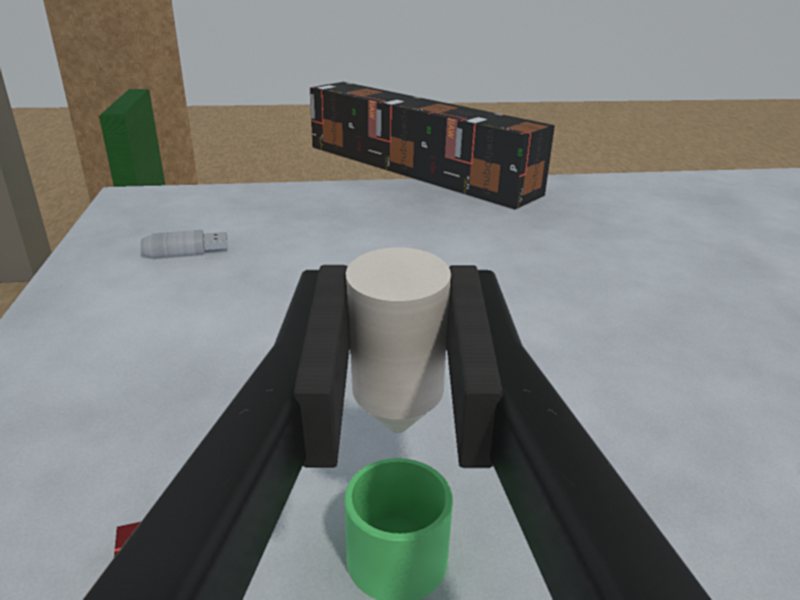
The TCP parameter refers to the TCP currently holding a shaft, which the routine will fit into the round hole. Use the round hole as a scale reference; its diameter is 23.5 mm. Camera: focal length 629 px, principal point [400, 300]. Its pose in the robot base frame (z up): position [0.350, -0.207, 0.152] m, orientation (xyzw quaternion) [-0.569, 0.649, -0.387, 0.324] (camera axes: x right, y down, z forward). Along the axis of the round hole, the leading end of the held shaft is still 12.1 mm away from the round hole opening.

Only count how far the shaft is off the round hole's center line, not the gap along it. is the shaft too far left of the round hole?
yes
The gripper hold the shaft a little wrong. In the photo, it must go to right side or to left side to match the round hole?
Right side
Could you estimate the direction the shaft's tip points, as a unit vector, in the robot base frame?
[0.06, -0.03, -1.00]
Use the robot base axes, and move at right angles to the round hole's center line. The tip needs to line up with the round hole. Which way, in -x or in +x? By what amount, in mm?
-x, 11.5 mm
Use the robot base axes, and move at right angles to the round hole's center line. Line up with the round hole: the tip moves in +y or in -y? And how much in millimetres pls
+y, 1.2 mm
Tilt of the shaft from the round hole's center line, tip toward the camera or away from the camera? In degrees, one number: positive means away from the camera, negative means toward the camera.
4
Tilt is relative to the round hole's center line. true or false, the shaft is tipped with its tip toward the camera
false
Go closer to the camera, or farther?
Closer.
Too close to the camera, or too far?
Too far.
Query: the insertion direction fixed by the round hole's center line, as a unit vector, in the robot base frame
[0.00, 0.00, -1.00]
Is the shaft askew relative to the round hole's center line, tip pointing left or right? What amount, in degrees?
right, 1°
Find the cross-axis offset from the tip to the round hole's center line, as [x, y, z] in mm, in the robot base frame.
[-11.5, 1.2, 0.0]
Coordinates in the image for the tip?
[398, 427]
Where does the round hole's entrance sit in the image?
[398, 495]
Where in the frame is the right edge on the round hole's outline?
[445, 496]
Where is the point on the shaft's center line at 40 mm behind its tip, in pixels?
[398, 295]
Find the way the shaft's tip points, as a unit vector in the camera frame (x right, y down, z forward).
[0.00, 0.84, 0.55]
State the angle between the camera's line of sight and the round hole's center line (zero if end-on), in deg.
43°
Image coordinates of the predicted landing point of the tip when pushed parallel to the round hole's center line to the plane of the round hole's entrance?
[397, 462]
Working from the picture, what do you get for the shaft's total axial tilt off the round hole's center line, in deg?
4°
